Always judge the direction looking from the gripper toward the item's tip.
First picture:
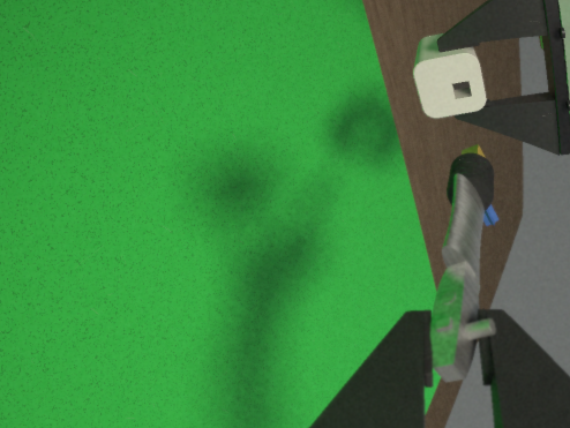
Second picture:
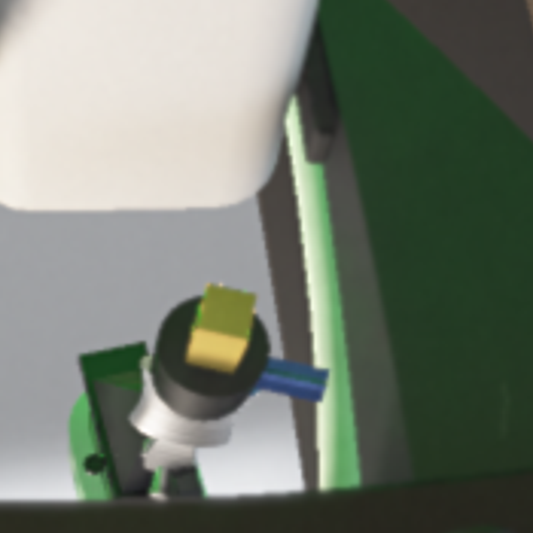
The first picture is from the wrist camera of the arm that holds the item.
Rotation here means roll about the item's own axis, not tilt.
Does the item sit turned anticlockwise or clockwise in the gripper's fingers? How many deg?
Anticlockwise, 28 degrees

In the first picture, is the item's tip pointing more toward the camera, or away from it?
Away

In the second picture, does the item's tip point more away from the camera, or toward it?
Toward
